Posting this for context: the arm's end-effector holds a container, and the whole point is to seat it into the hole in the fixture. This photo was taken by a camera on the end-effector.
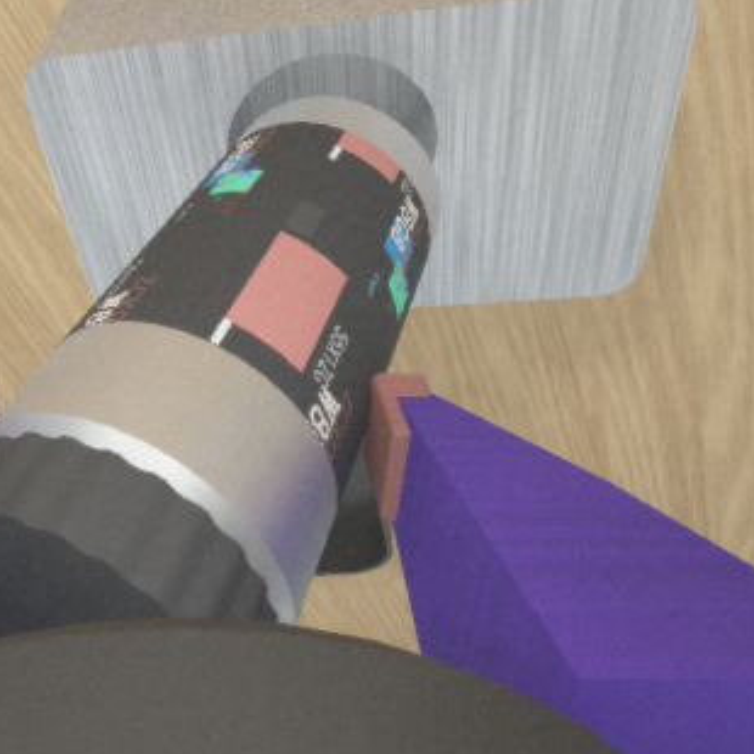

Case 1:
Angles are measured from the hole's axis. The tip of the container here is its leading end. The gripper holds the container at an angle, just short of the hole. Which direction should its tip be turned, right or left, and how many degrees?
Left, 18 degrees
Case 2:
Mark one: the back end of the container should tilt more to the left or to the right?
right
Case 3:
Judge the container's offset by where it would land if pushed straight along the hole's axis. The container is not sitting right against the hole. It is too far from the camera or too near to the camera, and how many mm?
Too far from the camera, by 2.2 mm.
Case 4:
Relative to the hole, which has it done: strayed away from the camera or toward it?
away
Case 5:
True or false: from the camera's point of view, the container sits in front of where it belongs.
False
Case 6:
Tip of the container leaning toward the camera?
No
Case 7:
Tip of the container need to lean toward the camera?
Yes
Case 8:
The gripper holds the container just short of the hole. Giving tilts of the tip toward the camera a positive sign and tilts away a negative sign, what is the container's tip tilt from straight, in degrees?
-8°
